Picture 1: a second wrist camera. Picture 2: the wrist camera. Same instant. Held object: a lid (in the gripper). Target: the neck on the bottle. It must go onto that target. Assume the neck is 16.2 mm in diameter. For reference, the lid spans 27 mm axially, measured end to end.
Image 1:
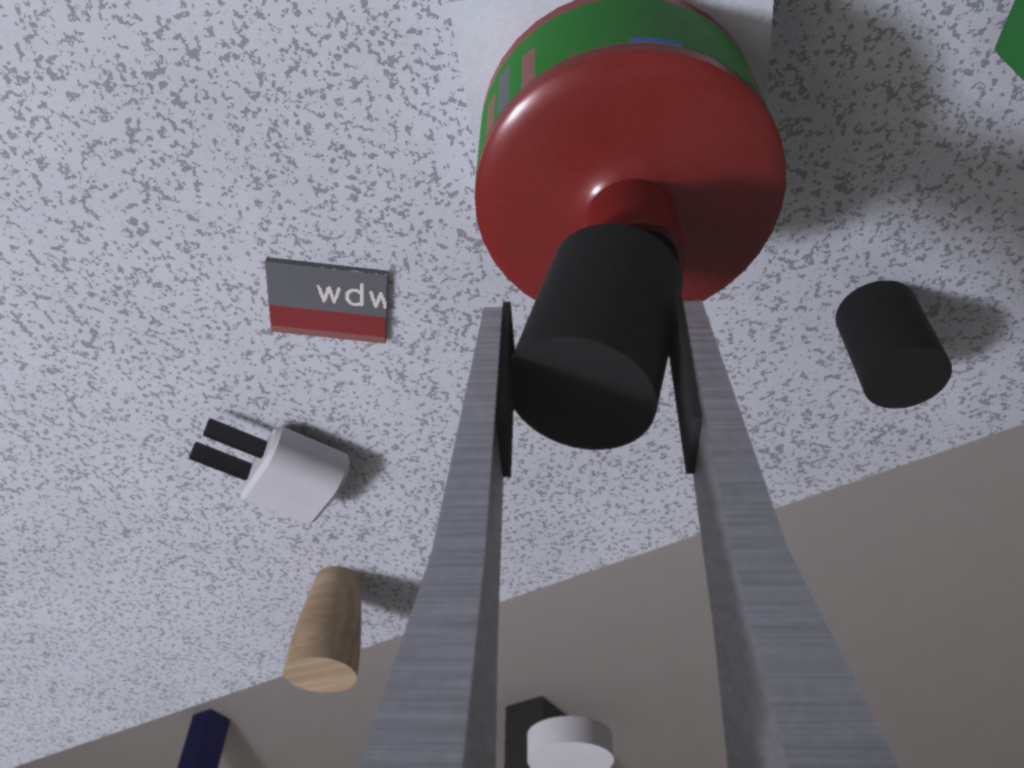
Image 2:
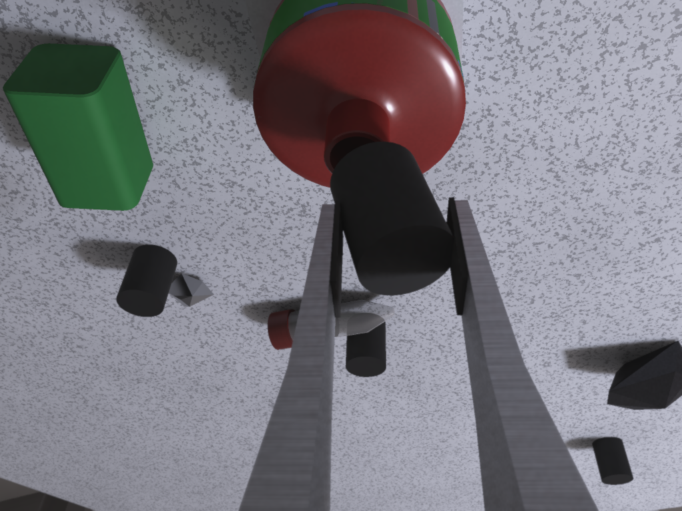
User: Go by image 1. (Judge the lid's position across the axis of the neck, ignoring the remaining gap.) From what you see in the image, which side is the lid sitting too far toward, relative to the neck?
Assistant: The left
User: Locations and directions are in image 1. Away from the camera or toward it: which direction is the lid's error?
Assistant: Toward the camera.
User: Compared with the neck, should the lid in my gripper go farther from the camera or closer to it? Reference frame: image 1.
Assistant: It should go farther from the camera.
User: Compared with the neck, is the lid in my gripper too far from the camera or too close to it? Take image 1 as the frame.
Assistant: It's too close to the camera.
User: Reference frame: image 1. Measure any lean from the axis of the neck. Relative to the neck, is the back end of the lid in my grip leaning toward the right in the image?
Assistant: No
